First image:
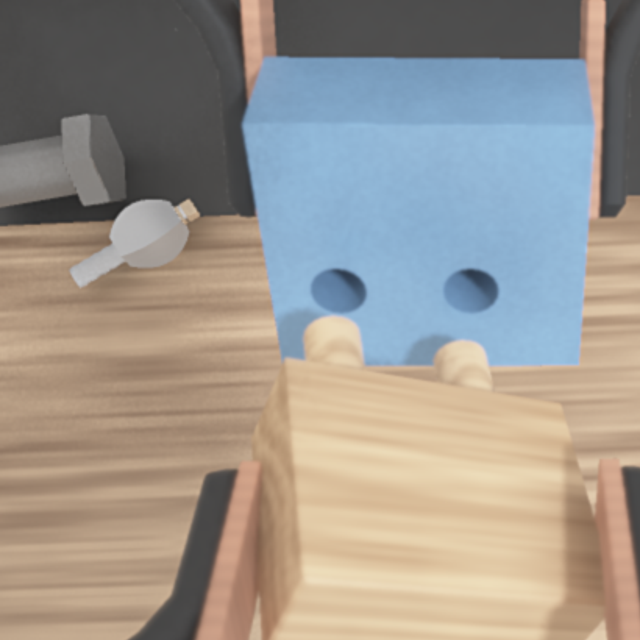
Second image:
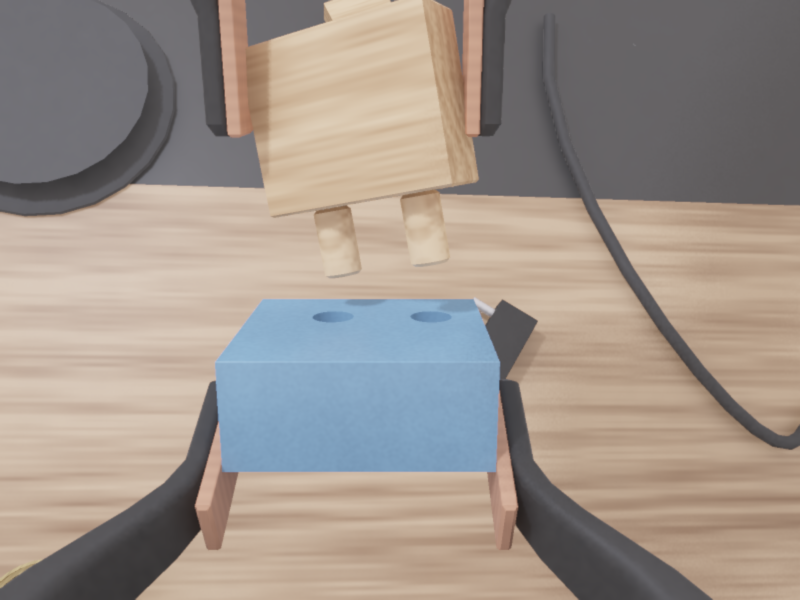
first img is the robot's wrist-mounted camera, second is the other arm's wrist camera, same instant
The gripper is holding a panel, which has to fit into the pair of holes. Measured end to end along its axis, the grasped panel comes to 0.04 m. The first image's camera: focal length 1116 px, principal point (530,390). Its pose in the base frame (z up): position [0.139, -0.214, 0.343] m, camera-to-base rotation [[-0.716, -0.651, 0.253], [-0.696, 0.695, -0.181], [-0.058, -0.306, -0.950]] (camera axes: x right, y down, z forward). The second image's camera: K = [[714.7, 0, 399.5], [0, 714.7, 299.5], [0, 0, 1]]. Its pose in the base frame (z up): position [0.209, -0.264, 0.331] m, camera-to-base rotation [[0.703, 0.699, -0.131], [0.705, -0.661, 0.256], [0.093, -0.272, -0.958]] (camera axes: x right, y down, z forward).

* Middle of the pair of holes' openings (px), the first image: (405,291)
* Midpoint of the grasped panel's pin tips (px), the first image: (396,344)
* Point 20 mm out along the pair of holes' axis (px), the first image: (395,398)
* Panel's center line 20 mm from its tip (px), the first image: (419,472)
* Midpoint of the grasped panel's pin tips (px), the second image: (386,269)
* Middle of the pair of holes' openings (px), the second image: (382,316)
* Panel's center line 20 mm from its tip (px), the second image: (365,151)
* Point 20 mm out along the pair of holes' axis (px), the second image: (381,198)
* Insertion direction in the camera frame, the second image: [0.00, 0.97, 0.25]
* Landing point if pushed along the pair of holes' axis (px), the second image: (386,312)
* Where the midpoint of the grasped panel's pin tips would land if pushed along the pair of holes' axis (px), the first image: (400,306)
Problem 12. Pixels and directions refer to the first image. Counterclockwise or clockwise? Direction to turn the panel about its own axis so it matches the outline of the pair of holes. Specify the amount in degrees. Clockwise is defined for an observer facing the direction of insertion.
24° counterclockwise
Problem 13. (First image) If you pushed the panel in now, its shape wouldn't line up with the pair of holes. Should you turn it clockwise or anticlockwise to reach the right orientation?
Turn it anticlockwise.
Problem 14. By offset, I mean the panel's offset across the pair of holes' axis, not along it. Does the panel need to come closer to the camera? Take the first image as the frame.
Yes.
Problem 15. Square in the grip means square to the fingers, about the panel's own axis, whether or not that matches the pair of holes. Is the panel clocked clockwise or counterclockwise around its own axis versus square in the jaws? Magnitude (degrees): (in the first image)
24° clockwise
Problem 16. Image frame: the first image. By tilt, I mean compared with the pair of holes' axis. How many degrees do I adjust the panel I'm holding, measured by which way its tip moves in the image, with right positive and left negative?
11°
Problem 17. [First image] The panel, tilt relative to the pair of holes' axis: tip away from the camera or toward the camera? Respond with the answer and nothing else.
Toward
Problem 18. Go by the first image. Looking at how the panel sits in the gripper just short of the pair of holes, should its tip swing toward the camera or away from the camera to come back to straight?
Its tip should swing 5° away from the camera.
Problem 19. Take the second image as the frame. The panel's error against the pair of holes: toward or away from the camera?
Away
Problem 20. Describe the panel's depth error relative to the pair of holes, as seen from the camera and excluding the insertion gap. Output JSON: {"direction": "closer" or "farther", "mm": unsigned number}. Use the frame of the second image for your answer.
{"direction": "farther", "mm": 2.4}
